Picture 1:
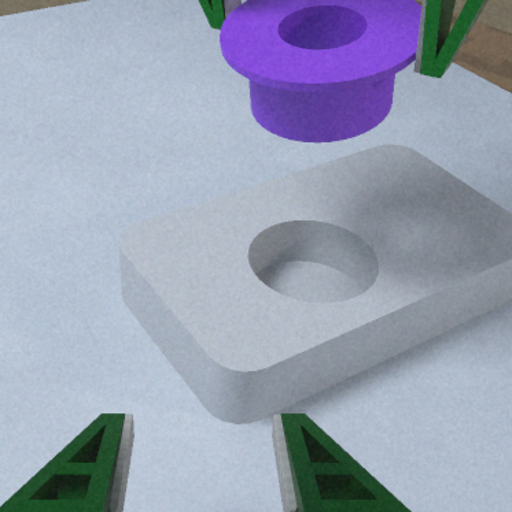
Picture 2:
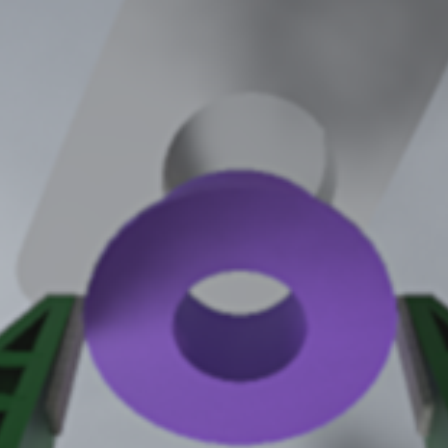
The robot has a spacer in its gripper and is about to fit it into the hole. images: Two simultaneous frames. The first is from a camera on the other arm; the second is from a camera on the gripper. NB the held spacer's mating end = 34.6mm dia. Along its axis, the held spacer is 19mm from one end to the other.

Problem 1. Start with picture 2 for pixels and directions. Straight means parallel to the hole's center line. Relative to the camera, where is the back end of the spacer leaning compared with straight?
Away from the camera
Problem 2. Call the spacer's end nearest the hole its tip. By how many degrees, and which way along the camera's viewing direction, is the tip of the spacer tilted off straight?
8° toward the camera
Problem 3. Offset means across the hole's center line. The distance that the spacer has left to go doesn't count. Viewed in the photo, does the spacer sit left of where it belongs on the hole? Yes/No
Yes
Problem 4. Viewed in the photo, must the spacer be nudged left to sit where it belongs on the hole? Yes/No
No
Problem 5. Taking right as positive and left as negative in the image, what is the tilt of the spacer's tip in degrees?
6°
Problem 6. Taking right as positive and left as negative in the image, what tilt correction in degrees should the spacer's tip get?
-6°
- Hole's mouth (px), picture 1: (313, 258)
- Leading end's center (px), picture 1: (320, 100)
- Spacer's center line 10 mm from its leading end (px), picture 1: (321, 63)
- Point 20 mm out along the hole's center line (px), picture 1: (323, 201)
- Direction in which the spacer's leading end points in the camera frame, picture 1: [0.11, 0.64, 0.76]
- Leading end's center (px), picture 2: (239, 263)
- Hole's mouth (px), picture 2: (250, 179)
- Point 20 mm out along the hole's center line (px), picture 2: (258, 208)
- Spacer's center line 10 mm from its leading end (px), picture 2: (239, 296)
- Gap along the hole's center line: 48 mm
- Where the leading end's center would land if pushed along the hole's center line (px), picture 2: (224, 182)
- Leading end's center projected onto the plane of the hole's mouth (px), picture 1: (296, 252)
